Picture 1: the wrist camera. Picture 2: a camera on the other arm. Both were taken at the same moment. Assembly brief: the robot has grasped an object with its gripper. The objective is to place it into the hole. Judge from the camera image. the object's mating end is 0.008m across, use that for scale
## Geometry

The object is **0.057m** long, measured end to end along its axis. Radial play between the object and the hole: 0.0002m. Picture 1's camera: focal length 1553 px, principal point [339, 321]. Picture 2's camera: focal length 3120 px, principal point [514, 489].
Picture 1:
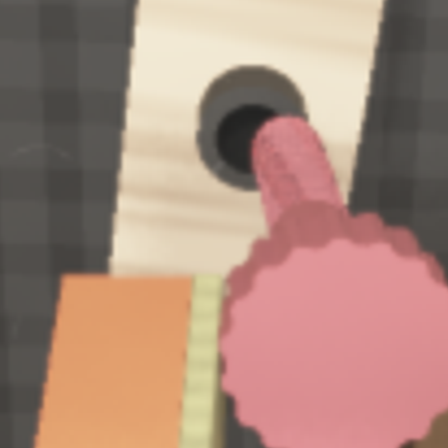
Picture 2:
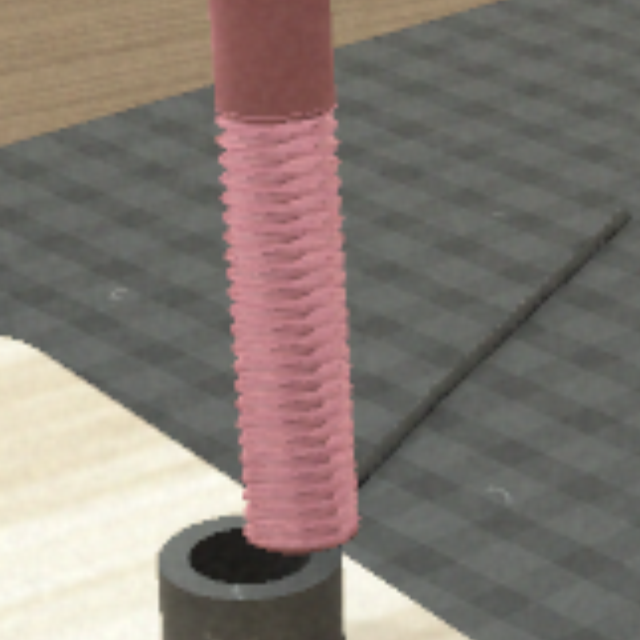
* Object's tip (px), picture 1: [288, 150]
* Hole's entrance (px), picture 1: [253, 139]
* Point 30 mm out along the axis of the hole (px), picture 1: [253, 258]
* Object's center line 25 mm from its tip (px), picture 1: [307, 223]
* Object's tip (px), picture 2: [302, 533]
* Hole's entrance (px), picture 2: [249, 555]
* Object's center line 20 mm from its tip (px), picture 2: [284, 248]
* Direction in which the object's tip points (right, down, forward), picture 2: [0.03, 0.94, 0.35]
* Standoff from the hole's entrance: 0.6 mm
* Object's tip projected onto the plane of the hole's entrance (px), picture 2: [302, 541]
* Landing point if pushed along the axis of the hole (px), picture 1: [287, 148]

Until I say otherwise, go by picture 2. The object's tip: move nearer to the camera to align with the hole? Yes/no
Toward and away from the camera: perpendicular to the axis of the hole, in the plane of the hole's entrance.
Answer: Yes

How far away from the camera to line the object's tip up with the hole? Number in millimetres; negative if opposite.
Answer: -1.7

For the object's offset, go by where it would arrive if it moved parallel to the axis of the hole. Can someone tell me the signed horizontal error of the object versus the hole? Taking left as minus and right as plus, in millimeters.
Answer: +3.6 mm

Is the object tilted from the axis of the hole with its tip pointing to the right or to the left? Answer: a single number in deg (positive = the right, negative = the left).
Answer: 1

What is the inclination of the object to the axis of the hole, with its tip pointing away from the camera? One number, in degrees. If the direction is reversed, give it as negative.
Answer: -6

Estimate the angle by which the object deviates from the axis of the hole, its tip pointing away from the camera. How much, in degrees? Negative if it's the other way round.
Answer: -6

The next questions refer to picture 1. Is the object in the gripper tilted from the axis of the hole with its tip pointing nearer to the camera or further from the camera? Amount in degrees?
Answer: 6° further

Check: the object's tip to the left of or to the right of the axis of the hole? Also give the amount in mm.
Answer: 3.8 mm right

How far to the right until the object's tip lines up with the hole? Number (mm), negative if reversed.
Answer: -3.8
